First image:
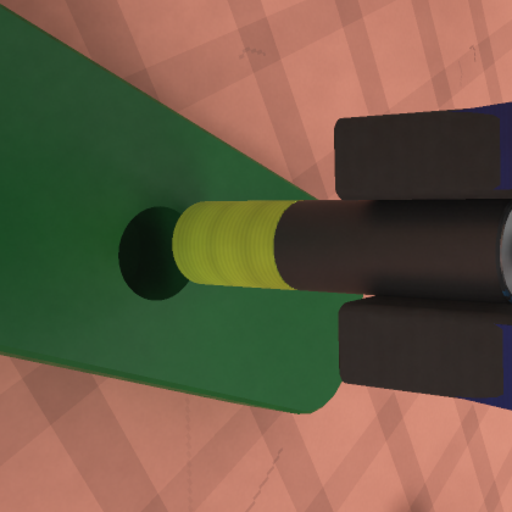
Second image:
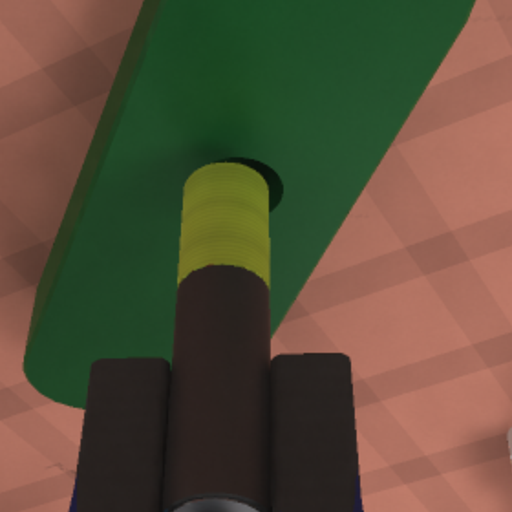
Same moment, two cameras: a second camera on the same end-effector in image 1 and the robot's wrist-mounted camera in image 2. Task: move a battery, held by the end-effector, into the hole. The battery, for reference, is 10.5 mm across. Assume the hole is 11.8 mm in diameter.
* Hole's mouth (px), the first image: [160, 253]
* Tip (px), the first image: [204, 242]
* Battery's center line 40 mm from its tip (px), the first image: [485, 250]
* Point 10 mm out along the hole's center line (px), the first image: [217, 255]
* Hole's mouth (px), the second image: [237, 190]
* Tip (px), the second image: [226, 190]
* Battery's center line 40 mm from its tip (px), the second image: [217, 486]
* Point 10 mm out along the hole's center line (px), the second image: [236, 249]
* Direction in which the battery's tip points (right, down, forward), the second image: [0.00, -0.66, 0.75]
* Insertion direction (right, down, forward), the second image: [0.00, -0.66, 0.75]
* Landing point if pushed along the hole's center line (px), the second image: [226, 169]
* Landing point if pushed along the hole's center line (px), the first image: [184, 242]
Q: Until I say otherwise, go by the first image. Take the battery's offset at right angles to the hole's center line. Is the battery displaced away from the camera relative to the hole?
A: Yes
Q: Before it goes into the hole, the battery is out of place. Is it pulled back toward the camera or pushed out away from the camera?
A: Pushed out
